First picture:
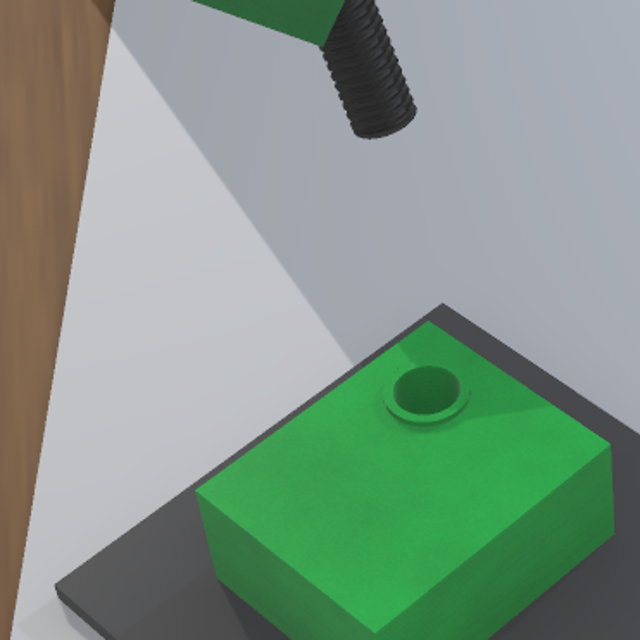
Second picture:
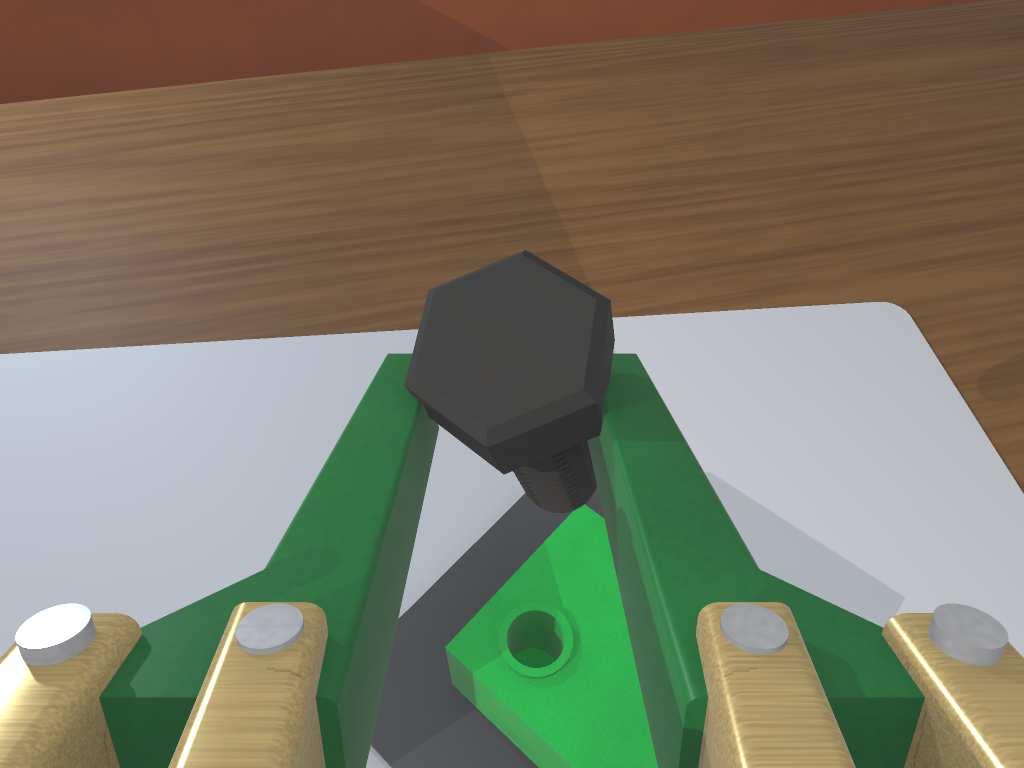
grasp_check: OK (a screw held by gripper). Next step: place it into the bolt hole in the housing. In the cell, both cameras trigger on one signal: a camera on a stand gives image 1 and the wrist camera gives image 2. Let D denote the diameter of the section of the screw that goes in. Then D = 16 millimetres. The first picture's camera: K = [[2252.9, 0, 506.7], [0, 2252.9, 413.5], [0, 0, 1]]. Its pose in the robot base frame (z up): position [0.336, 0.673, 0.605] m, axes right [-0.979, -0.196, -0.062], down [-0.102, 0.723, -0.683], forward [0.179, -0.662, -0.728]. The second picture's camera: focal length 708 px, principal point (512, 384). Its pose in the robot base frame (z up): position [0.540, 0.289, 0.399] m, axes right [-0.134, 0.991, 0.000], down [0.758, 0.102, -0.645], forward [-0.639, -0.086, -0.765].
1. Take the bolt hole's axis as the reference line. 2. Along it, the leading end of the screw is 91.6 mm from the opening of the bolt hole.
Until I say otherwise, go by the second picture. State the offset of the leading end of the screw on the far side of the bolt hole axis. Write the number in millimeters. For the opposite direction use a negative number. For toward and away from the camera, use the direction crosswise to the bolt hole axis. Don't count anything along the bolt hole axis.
-0.8
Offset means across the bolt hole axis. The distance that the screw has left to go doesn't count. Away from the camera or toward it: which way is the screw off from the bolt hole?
toward
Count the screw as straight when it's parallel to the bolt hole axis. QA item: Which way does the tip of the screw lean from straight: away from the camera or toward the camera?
The tip leans 16° away from the camera.
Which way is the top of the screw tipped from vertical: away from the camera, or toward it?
toward
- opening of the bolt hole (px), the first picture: (426, 390)
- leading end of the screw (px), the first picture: (385, 122)
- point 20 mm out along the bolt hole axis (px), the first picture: (419, 335)
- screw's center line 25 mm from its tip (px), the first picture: (348, 26)
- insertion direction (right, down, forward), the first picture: [0.06, 0.68, 0.73]
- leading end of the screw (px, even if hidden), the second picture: (560, 476)
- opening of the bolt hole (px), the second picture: (535, 638)
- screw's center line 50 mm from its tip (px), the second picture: (518, 369)
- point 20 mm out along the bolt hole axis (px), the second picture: (537, 612)
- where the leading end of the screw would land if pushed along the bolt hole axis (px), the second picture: (544, 641)
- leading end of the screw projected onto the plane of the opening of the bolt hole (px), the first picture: (421, 397)
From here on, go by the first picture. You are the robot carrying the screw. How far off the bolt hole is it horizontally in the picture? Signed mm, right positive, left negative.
-1.6 mm
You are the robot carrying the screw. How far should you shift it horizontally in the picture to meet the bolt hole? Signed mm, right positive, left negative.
+1.6 mm
